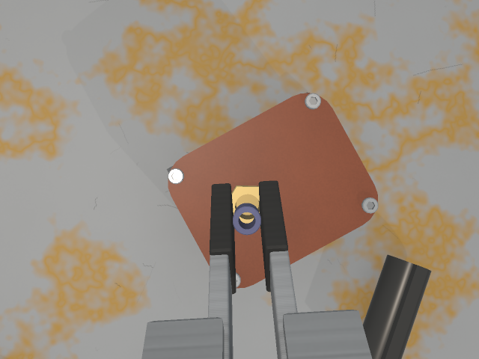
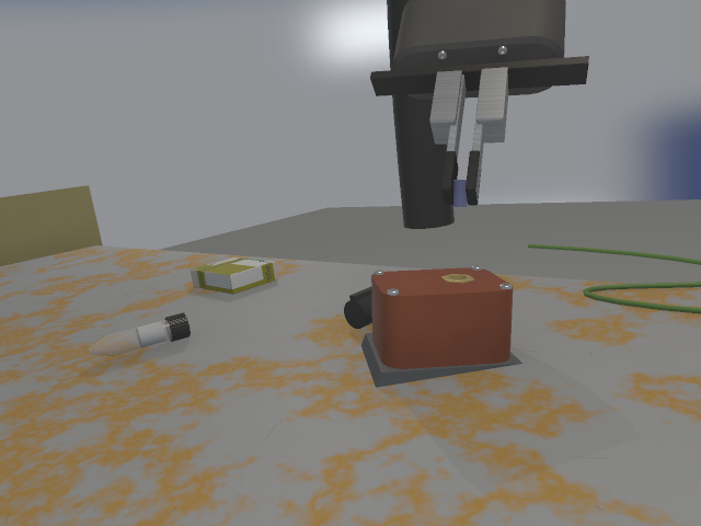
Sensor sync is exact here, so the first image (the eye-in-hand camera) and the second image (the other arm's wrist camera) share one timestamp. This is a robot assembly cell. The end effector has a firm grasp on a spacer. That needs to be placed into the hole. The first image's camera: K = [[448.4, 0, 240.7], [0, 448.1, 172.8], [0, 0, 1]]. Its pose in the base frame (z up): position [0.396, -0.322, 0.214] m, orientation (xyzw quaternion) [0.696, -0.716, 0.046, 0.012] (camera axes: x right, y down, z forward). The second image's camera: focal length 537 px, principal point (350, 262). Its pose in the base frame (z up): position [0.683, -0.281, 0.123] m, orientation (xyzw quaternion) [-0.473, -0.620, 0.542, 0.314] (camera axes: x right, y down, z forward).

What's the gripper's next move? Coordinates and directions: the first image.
It's lined up and straight, so slide it straight in.
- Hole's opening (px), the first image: (247, 206)
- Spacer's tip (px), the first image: (246, 215)
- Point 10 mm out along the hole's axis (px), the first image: (247, 208)
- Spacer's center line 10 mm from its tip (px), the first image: (246, 219)
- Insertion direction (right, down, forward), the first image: [0.01, 0.00, 1.00]
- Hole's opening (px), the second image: (457, 277)
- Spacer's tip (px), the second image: (460, 206)
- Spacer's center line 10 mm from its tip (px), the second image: (460, 187)
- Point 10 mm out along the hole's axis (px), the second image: (458, 259)
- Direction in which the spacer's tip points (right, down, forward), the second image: [0.02, 0.98, 0.21]
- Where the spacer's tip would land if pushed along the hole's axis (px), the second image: (458, 277)
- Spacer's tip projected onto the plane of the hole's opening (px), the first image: (246, 205)
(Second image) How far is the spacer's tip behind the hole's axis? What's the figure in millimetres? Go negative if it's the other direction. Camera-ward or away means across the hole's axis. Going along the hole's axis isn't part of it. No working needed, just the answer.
-0.4
